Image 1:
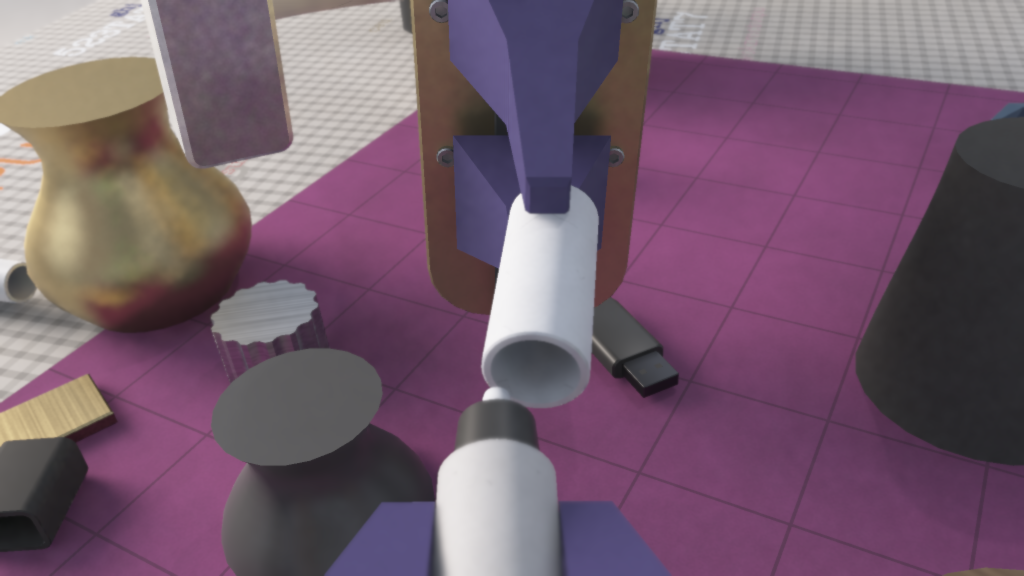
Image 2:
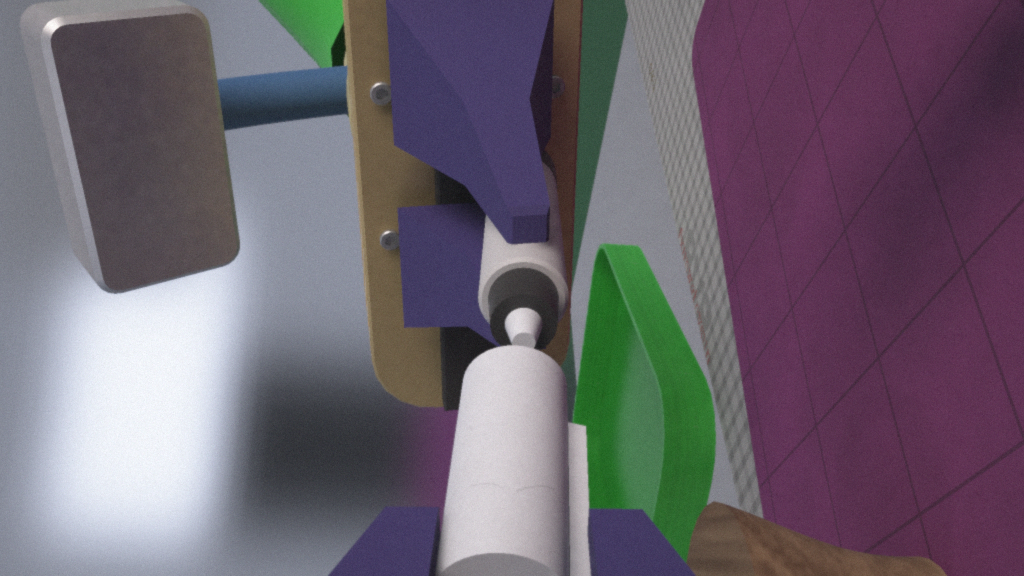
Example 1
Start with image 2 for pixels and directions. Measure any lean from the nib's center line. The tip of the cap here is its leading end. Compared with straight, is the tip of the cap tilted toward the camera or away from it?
The tip is tilted 7° toward the camera.
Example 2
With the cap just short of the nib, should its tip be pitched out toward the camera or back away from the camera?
Back away from the camera
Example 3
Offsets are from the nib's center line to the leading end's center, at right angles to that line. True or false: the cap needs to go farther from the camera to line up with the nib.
False
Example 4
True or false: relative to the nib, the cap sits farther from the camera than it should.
True
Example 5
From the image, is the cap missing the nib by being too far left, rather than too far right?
Yes
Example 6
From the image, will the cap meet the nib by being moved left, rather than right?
No
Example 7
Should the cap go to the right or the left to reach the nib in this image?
The right
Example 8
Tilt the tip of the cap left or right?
Left
